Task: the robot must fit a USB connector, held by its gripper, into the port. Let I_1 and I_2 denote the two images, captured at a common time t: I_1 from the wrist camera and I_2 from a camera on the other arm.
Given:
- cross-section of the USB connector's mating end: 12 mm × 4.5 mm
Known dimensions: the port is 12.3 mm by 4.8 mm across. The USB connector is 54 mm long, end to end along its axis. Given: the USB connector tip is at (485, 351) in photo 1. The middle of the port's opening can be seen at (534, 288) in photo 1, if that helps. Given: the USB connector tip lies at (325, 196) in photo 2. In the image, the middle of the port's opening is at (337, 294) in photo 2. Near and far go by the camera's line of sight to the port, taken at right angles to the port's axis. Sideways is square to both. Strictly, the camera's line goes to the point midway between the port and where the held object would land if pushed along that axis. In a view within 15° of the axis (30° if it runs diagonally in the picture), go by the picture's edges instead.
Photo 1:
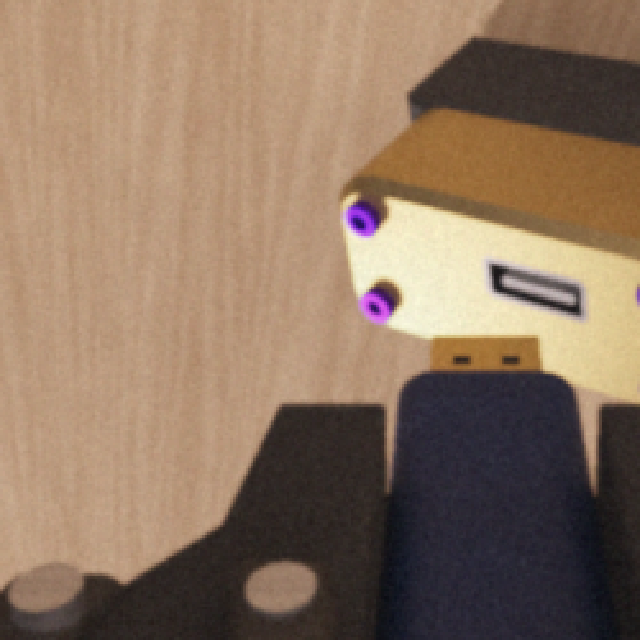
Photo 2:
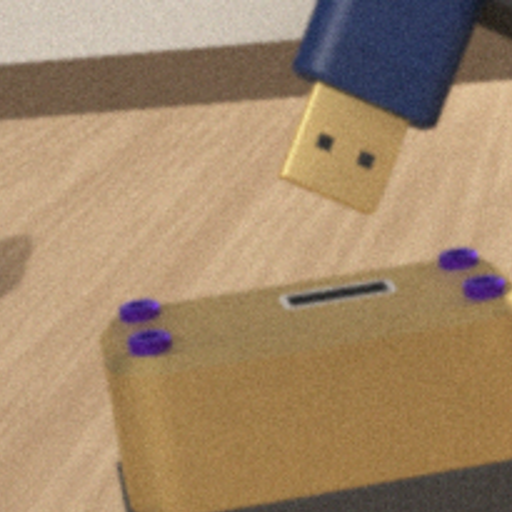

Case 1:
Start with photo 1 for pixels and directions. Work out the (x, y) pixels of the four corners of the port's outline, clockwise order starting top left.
(487, 260), (580, 285), (582, 317), (491, 292)

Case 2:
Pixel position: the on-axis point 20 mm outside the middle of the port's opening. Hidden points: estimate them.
(448, 398)

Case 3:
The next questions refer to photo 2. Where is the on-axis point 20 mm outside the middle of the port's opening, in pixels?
(316, 130)

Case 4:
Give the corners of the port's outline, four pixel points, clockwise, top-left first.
(285, 297), (383, 280), (391, 290), (291, 307)

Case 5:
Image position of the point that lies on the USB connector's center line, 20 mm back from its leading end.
(386, 38)

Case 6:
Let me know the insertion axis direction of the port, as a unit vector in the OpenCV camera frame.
[0.10, 0.90, 0.42]

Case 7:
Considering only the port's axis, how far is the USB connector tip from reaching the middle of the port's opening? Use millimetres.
12.1 mm

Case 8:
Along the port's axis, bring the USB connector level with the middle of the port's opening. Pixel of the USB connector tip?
(337, 293)

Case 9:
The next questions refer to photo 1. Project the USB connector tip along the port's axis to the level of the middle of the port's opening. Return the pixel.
(534, 288)

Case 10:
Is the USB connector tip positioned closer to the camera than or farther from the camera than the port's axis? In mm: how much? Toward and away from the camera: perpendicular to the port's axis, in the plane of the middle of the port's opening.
0.0 mm

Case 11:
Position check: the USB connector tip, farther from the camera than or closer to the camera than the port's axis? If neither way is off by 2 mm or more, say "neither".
neither

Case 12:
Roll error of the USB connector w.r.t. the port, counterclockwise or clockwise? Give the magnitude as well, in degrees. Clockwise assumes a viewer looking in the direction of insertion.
Clockwise, 3°

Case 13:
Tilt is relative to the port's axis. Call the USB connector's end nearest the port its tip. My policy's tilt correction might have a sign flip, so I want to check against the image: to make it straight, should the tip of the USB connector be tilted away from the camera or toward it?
The tip should be tilted toward the camera.

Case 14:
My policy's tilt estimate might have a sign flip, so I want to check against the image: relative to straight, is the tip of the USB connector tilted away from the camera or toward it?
The tip is tilted away from the camera.

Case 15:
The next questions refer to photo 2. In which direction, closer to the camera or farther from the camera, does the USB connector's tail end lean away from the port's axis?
Farther

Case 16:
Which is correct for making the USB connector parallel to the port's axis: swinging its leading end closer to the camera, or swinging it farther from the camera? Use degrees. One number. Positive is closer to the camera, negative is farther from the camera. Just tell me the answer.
-18
